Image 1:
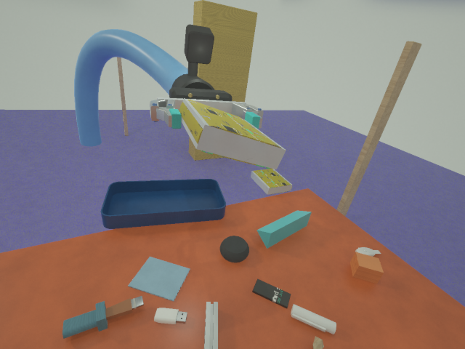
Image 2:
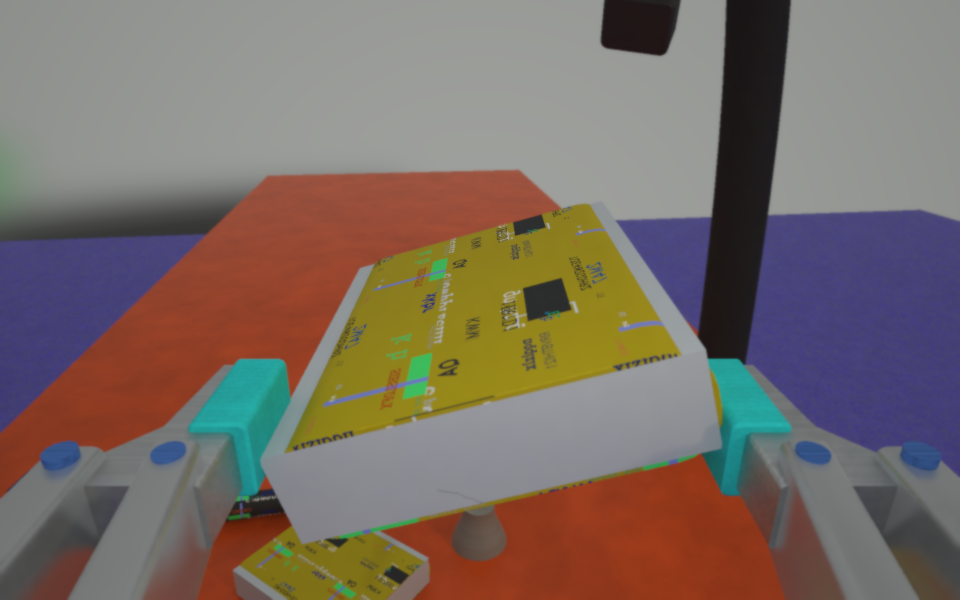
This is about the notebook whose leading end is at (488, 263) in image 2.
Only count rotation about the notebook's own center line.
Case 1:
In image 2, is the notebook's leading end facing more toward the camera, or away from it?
away
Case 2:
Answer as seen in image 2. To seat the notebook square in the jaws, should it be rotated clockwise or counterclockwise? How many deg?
clockwise, 16.2°
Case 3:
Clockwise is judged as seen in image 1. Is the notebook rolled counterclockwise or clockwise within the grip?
clockwise
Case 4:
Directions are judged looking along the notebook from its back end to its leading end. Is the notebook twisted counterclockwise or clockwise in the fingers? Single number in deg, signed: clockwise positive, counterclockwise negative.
-16.2
